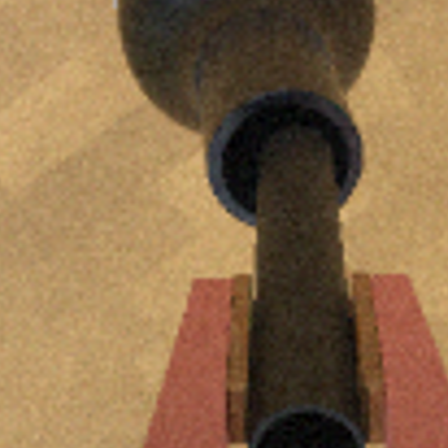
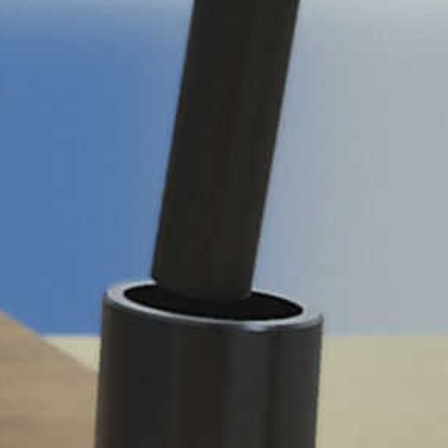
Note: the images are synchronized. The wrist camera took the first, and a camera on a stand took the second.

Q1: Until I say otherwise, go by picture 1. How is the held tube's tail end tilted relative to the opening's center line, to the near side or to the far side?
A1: near side

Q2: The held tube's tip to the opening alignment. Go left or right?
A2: left

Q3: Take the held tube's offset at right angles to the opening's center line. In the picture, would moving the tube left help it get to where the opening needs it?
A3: Yes

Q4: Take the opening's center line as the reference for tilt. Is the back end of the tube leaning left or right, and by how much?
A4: Left, 5°

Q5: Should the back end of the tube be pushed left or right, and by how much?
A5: Right, 5°
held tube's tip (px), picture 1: [295, 162]
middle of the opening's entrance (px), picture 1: [285, 163]
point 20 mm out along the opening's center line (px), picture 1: [305, 236]
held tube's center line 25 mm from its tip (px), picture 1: [298, 235]
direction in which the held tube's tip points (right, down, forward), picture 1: [0.01, -0.41, 0.91]
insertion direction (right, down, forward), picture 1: [-0.10, -0.51, 0.86]
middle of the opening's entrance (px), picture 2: [212, 301]
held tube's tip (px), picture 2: [200, 282]
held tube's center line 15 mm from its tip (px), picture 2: [224, 136]
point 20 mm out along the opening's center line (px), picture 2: [224, 100]
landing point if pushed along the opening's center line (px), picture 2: [198, 302]
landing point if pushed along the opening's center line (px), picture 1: [294, 155]
